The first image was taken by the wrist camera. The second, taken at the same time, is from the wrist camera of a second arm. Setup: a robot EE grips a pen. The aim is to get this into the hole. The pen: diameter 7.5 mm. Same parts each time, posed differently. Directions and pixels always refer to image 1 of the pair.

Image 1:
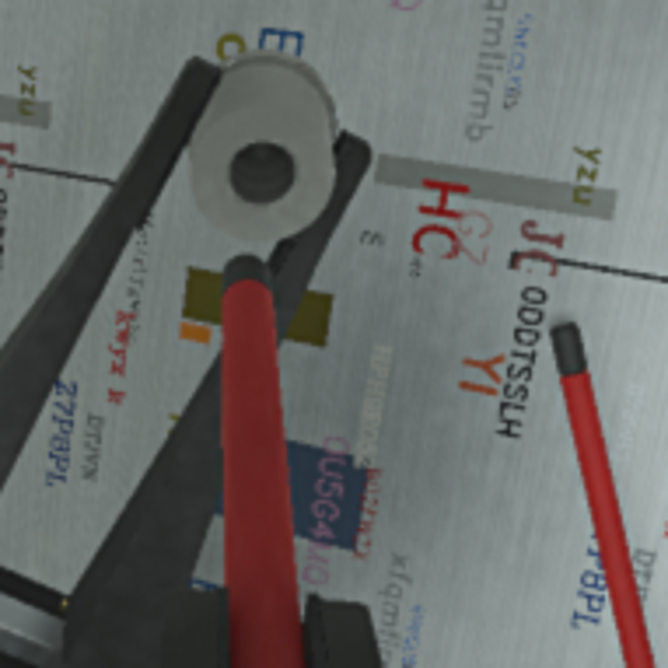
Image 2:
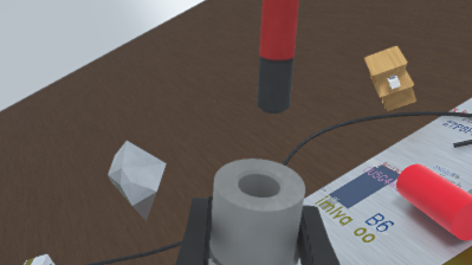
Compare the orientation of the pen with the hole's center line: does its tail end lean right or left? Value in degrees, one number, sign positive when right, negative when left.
1
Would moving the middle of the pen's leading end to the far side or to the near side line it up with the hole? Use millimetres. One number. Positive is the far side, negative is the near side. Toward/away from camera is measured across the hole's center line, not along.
-6.0
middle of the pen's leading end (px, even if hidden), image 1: [245, 274]

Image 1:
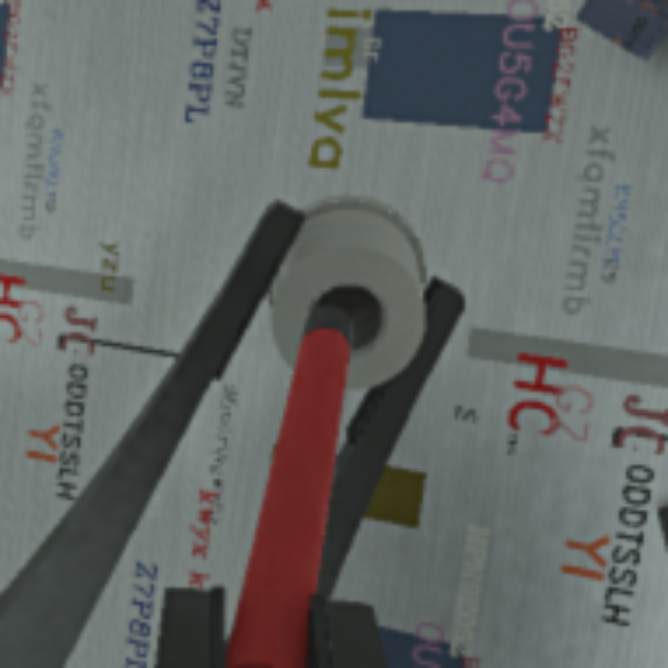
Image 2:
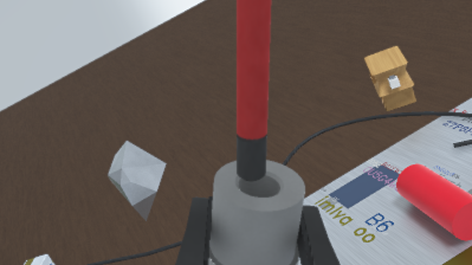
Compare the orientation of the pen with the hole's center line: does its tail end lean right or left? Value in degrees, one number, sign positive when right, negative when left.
-3
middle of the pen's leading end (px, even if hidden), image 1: [329, 327]

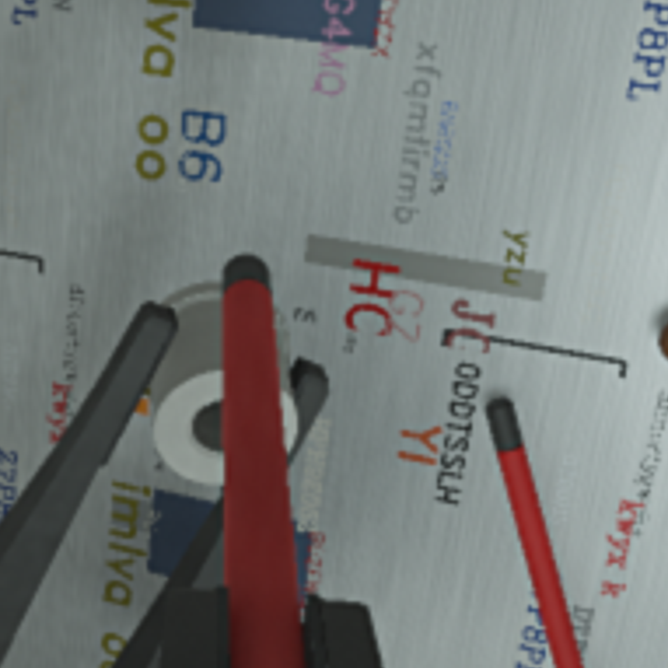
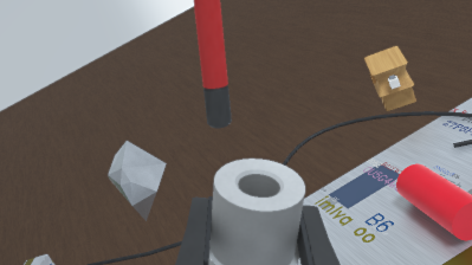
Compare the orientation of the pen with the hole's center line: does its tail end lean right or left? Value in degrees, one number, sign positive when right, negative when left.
-3
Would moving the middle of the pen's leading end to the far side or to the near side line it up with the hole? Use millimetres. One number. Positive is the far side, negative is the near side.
29.8
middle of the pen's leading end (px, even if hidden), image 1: [245, 274]

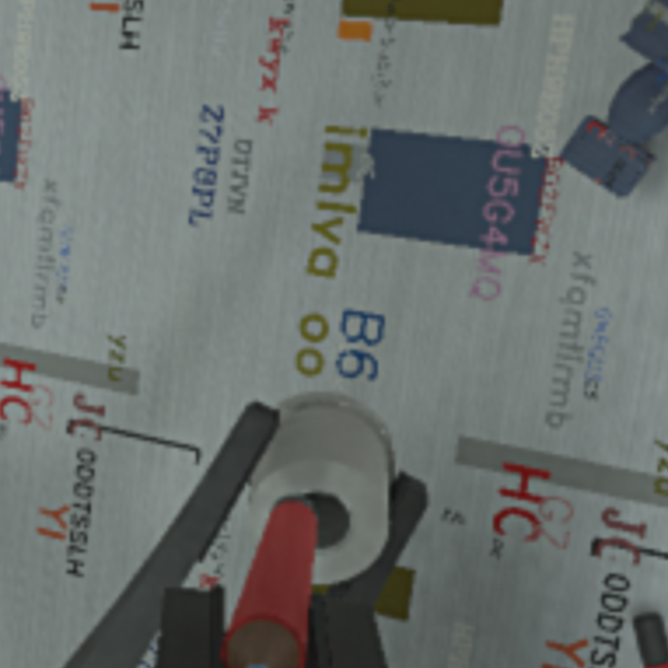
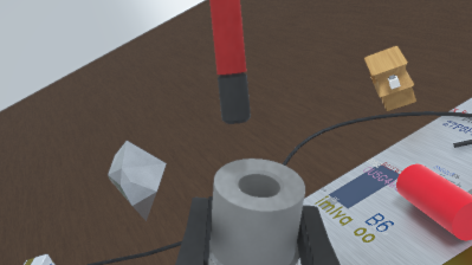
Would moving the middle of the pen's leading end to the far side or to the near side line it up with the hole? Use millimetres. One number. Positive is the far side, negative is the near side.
8.6
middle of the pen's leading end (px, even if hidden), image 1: [293, 517]
